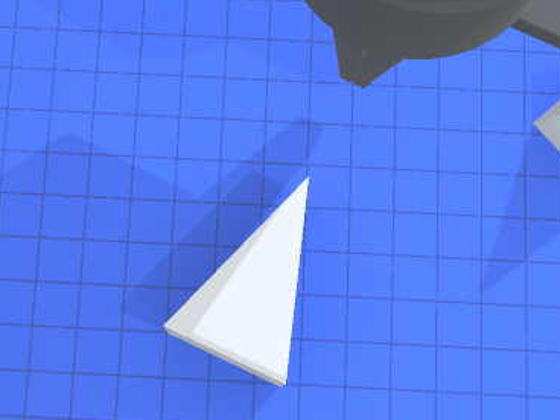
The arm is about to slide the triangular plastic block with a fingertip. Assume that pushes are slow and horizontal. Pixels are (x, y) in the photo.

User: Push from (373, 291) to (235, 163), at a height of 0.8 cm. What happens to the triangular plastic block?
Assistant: It slides, and turns counterclockwise by about 35° (seen from above).
